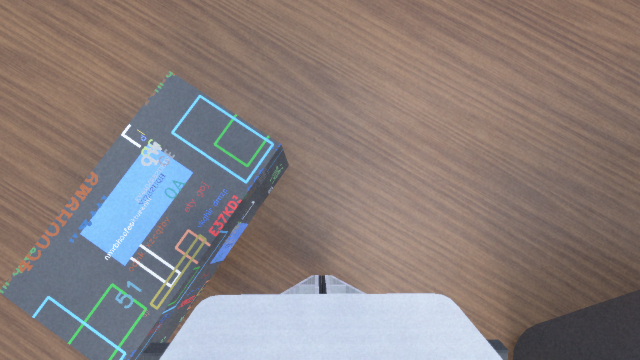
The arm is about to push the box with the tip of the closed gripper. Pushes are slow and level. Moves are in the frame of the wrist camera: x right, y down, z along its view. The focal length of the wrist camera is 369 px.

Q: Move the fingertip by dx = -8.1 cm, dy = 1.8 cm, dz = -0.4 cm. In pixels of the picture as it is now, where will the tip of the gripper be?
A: [143, 323]

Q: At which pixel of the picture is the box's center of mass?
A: [167, 218]

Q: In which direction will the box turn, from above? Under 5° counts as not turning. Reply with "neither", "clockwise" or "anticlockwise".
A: clockwise
